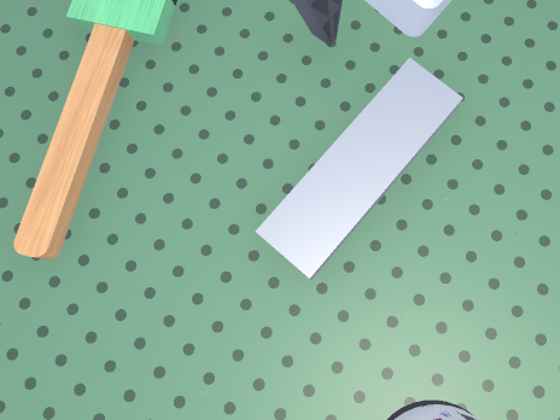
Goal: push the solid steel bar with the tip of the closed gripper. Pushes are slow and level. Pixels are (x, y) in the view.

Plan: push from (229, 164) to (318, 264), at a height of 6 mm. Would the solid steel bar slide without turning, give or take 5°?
No
